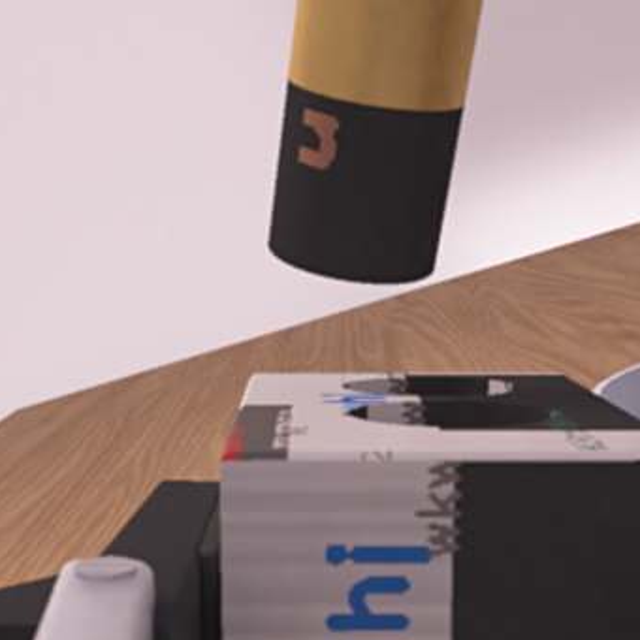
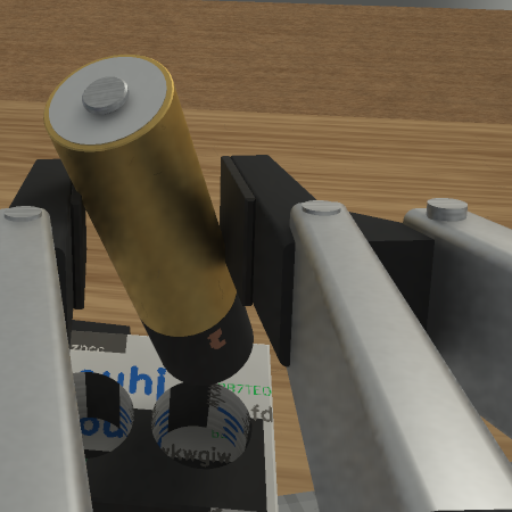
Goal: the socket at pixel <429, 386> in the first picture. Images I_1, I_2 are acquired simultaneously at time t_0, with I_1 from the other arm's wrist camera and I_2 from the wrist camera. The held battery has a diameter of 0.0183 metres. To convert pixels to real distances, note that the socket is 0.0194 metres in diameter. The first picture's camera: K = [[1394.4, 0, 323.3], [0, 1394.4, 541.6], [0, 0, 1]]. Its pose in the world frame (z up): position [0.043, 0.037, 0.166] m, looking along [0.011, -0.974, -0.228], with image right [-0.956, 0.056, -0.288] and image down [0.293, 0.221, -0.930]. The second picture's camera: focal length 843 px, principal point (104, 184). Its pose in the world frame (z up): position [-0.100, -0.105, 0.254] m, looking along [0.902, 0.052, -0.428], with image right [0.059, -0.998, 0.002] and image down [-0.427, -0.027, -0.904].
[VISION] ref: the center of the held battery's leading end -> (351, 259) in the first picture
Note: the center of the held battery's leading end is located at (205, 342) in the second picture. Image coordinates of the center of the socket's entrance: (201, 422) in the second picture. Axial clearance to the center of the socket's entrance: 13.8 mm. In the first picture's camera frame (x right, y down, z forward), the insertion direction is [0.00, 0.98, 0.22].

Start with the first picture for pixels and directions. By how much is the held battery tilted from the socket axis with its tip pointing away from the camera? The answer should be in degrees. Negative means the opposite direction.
15

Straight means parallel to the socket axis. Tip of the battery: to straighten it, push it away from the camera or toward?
Toward

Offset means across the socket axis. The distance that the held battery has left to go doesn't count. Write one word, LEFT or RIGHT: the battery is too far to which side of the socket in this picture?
LEFT

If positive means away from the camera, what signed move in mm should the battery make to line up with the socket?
+1 mm

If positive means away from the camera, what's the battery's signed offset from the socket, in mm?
-1 mm

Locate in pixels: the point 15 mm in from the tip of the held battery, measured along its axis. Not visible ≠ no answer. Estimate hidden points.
(372, 118)

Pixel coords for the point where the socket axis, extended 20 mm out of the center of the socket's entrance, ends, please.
(432, 199)

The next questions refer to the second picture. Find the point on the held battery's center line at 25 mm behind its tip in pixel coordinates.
(175, 267)

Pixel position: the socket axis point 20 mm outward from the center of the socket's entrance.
(208, 360)

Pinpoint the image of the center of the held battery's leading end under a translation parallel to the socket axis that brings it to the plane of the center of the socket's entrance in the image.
(201, 384)

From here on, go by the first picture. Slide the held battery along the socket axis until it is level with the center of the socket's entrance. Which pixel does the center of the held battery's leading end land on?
(350, 386)

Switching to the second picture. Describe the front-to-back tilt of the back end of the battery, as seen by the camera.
Leaning toward the camera

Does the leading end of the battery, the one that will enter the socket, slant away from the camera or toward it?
away
